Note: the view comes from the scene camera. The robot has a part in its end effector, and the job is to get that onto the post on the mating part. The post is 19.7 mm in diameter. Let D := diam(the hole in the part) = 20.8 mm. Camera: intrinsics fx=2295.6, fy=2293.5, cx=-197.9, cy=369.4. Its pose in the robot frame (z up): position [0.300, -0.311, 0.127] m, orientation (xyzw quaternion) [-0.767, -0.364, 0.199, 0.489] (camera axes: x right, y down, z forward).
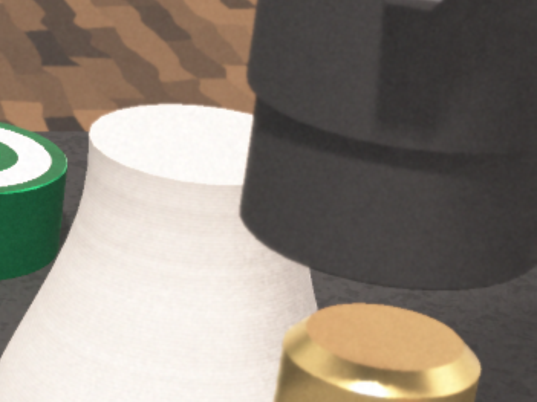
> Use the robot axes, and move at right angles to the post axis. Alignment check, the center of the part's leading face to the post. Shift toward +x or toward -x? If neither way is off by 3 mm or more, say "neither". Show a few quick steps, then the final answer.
Move to the right ≈ 1.4 mm, along [0.85, 0.53, 0.00]
Move away from the viewer ≈ 1.3 mm, along [-0.53, 0.85, 0.00]
x: 1.4 × 0.85 + 1.3 × -0.53 = 0.5 mm
So: neither
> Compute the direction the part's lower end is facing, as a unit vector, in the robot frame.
[0.00, 0.00, -1.00]
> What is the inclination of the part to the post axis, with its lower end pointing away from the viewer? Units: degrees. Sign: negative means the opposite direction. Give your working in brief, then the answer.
Lower end at (388, 230)
20 mm back along its center line: (423, 35)
If it were straight, that would be at (423, 35)
The difference has a component of 0.0 px toward the viewer
At about 3.06 px/mm, that's 0.0 / 3.06 = 0.0 mm
Its top leans asin(0.0 / 20) = 0° that way
So: 0
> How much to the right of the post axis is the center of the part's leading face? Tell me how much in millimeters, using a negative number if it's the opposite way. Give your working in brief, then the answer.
Lower end at (388, 230), post at (384, 336)
Gap along the axis ≈ 11.9 mm
Pushed straight on, it lands at (369, 339)
Its miss has a component of 14.4 px to the left
Scale that way ≈ 10.19 px/mm
Offset = 14.4 / 10.19 = 1.4 mm
So: -1.4
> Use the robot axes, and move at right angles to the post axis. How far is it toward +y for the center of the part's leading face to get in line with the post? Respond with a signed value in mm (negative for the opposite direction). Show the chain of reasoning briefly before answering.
Move to the right ≈ 1.4 mm, along [0.85, 0.53, 0.00]
Move away from the viewer ≈ 1.3 mm, along [-0.53, 0.85, 0.00]
y: 1.4 × 0.53 + 1.3 × 0.85 = 1.8 mm
So: +1.8
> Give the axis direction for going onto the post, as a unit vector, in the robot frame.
[0.00, 0.00, -1.00]
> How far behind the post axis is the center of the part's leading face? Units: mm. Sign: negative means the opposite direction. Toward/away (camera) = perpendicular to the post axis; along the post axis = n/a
-1.3
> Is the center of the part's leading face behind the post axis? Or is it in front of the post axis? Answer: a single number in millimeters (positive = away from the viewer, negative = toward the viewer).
-1.3
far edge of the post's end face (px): (389, 306)
